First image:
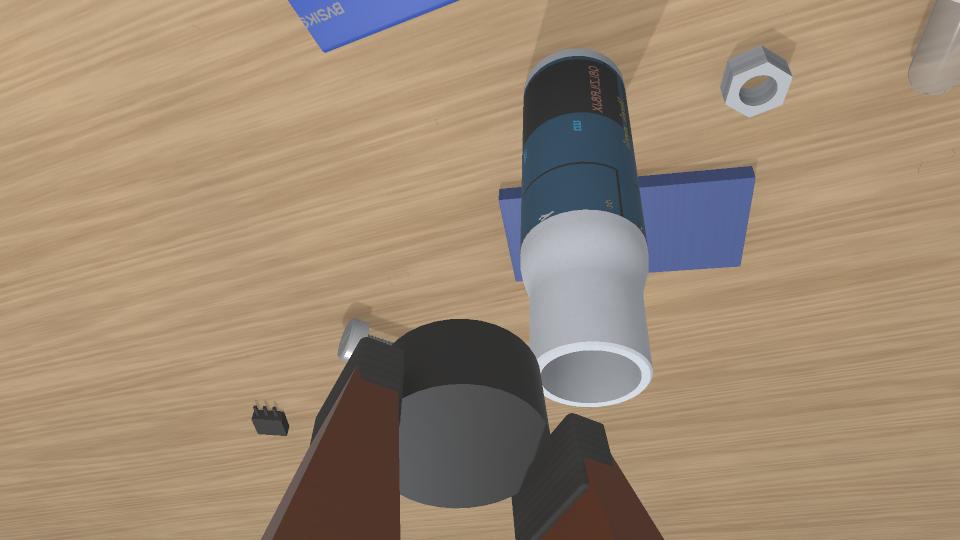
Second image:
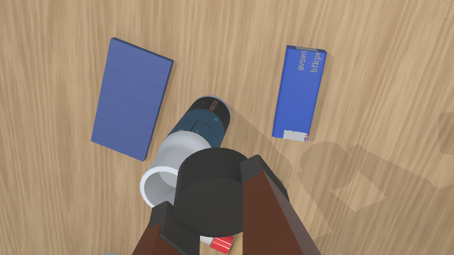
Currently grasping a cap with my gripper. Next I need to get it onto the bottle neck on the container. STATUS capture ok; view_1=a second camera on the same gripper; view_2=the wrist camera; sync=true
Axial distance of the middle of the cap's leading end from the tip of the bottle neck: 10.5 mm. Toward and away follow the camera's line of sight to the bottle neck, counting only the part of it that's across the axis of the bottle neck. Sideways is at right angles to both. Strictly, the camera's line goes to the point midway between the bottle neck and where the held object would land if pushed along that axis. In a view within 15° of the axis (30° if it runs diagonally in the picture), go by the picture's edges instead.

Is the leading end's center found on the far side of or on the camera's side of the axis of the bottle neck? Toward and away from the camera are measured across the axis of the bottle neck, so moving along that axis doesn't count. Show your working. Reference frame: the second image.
The second image: leading end at x=216, y=177, bottle neck at x=166, y=191
The first image: leading end at x=458, y=381, bottle neck at x=590, y=378
Let g be the gap along the axis, d the offset away from the second image's camera, and s the offset to the right in the second image
s ≈ 16.3 mm
In the second image it looks -13.6 mm out along the axis: 0.63 g + 0.78 d - 0.07 s = -13.6
In the first image it looks -0.1 mm out along the axis: 0.86 g + 0.03 d - 0.52 s = -0.1
Solving: g = 10.6 mm, d = -24.5 mm
Answer: camera's side
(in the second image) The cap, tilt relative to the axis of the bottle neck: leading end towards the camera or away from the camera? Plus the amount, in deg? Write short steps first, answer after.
Leading end at x=216, y=177
10 mm back along its center line: x=217, y=197
If it were straight, that would be at x=211, y=192
The difference has a component of 2.7 px away from the camera
At about 2.33 px/mm, that's 2.7 / 2.33 = 1.2 mm
Its tail end leans asin(1.2 / 10) = 7° that way, so its leading end points towards the camera
Answer: 7° towards
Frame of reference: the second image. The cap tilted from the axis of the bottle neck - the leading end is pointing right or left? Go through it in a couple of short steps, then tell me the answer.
Leading end at x=216, y=177
10 mm back along its center line: x=217, y=197
If it were straight, that would be at x=211, y=192
The difference has a component of 7.1 px right
At about 2.8 px/mm, that's 7.1 / 2.8 = 2.5 mm
Its tail end leans asin(2.5 / 10) = 14° that way, so its leading end points left
Answer: left
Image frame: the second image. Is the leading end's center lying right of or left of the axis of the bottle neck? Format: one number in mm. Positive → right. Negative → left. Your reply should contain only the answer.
16.3
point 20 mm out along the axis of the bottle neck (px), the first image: x=596, y=470
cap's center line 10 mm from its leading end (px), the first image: x=459, y=423
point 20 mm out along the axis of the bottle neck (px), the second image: x=149, y=221
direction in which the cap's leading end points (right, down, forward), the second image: [-0.03, -0.56, 0.83]
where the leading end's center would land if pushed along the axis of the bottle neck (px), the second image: x=221, y=164
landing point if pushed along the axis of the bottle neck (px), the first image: x=462, y=334
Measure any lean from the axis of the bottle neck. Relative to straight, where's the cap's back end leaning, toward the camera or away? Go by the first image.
It's leaning toward the camera.
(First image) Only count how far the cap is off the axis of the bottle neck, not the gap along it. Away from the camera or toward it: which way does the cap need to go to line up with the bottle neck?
away
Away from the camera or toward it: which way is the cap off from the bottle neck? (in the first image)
toward
